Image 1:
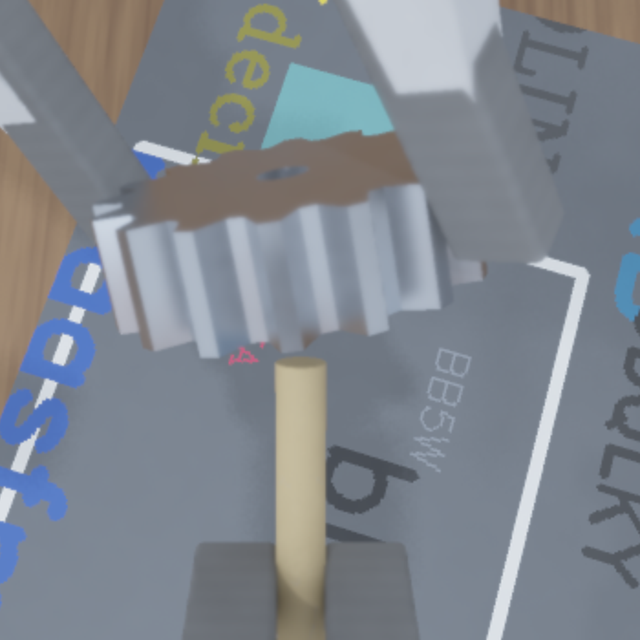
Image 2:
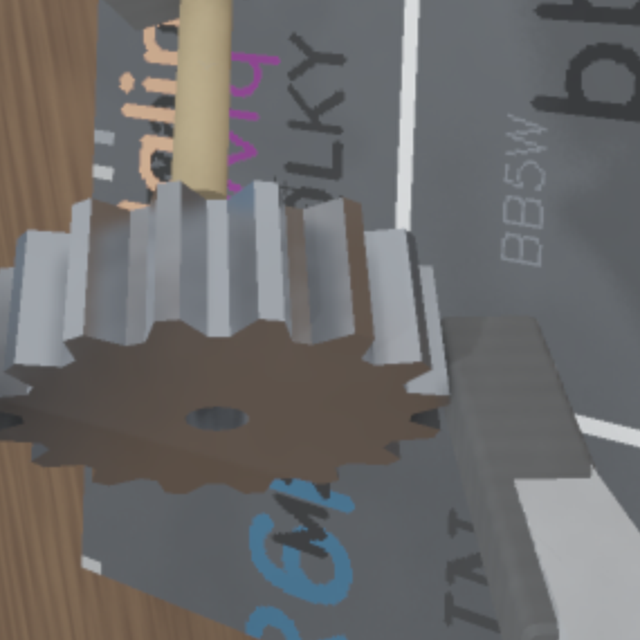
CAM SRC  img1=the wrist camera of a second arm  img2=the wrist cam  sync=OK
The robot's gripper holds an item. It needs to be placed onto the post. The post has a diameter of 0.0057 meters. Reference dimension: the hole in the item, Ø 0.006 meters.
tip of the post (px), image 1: (300, 362)
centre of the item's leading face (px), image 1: (302, 280)
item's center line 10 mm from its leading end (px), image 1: (286, 197)
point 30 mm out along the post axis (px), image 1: (300, 93)
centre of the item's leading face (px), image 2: (215, 292)
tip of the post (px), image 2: (198, 197)
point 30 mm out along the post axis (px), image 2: (186, 519)
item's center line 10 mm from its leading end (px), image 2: (216, 389)
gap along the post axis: 8.8 mm
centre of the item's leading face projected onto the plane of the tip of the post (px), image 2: (218, 206)
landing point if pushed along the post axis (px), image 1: (302, 355)
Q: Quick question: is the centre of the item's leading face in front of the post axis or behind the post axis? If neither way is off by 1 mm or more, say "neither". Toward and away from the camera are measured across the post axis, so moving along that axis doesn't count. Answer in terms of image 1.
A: behind
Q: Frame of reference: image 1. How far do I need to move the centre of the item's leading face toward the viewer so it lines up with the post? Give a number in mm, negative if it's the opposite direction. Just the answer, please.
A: 3.5
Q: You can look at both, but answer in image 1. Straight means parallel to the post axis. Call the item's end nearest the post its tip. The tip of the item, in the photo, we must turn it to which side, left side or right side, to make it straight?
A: left
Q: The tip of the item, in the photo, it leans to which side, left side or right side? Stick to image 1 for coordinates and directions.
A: right
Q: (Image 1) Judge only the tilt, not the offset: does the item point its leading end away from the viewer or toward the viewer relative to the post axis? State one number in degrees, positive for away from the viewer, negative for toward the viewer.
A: 9
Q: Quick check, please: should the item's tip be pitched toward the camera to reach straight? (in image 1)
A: Yes
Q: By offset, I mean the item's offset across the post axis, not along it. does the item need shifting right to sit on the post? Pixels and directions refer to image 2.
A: no
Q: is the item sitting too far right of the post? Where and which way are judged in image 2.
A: yes
